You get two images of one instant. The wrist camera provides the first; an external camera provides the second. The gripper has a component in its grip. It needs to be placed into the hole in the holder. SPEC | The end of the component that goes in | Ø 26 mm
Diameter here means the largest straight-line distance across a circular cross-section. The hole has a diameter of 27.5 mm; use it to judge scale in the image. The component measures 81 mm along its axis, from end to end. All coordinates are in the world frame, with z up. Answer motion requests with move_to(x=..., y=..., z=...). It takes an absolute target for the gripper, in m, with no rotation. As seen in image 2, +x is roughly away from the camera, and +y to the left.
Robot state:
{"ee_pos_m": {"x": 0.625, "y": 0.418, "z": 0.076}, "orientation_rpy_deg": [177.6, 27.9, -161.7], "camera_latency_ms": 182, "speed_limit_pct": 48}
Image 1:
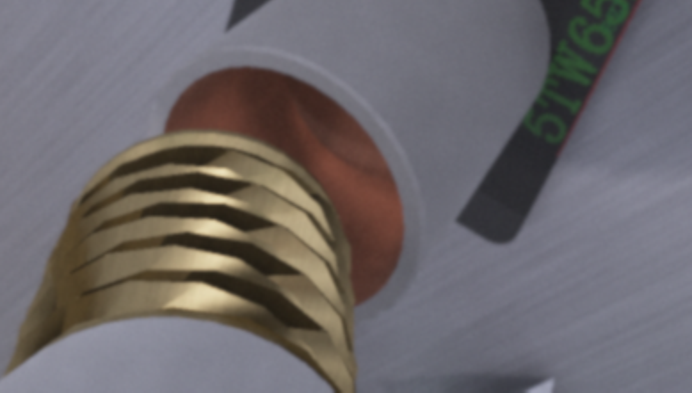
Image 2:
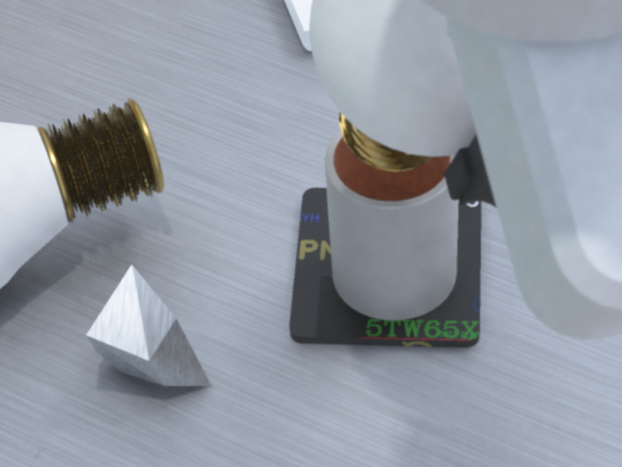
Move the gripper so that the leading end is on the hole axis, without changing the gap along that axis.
move_to(x=0.624, y=0.418, z=0.076)
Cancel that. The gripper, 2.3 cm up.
move_to(x=0.625, y=0.418, z=0.099)
